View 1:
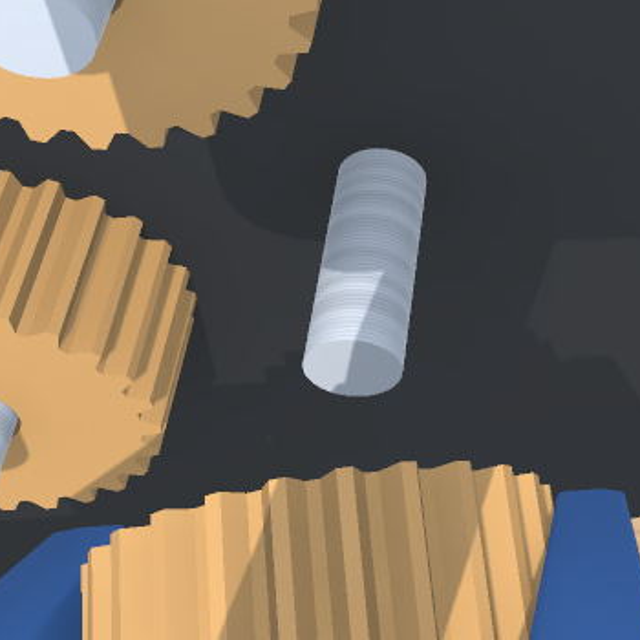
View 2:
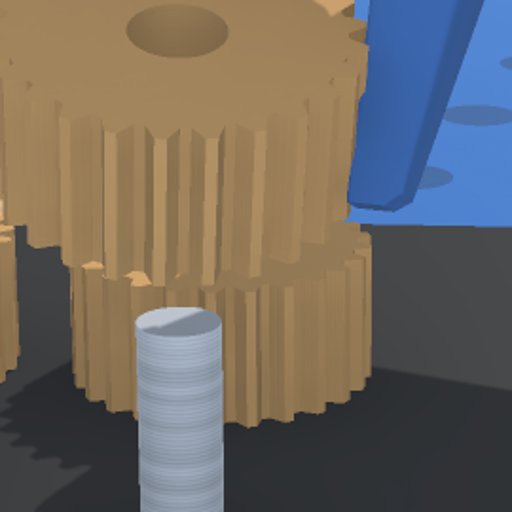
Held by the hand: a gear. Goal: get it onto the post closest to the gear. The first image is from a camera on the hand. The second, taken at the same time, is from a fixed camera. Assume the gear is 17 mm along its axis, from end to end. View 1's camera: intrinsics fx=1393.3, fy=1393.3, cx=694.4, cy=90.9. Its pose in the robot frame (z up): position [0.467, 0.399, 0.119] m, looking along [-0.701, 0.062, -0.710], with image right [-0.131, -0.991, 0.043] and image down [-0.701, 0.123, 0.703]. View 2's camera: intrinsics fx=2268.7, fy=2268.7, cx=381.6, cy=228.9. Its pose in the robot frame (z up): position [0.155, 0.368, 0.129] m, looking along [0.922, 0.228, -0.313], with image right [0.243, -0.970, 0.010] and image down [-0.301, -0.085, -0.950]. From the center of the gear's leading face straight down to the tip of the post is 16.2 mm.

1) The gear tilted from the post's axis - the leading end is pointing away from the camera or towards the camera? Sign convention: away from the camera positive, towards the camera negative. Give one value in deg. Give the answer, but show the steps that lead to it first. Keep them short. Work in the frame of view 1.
If it were straight, the gear would be seen about 63° from end-on
It's seen about 76° from end-on
Its tail end leans 76 - 63 = 13° away from the camera, so its leading end points towards the camera
Final answer: -13
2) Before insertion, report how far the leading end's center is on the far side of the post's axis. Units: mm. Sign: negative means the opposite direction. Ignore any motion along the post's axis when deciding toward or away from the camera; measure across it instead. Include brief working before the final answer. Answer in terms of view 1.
View 1: leading end at (327, 535), post at (352, 368)
View 2: leading end at (175, 172), post at (178, 321)
Let g be the gap along the axis, d the offset away from view 1's camera, and s the offset to the right in view 1
s ≈ 0.1 mm
In view 1 it looks 13.6 mm out along the axis: 0.83 g + 0.55 d = 13.6
In view 2 it looks 15.1 mm out along the axis: 0.94 g - 0.26 d - 0.23 s = 15.1
Solving: g = 16.2 mm, d = 0.3 mm
Final answer: 0.3
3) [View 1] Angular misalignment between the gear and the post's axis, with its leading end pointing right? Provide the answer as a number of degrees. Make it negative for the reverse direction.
-13
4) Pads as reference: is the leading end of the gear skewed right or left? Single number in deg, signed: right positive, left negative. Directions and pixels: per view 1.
-9
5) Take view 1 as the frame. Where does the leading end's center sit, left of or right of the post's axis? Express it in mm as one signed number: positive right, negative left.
0.1
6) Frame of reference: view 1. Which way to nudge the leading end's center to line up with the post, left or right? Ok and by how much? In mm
0.1 mm left
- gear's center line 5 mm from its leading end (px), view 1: (333, 597)
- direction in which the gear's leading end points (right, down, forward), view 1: [-0.21, -0.85, 0.48]
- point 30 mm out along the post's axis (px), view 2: (173, 40)
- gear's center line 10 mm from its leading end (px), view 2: (176, 90)
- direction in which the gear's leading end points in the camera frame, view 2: [-0.07, 0.80, 0.60]
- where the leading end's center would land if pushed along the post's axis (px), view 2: (178, 322)
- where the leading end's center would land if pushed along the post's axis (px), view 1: (353, 370)
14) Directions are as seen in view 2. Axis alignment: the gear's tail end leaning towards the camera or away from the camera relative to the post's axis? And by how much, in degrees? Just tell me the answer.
19° towards
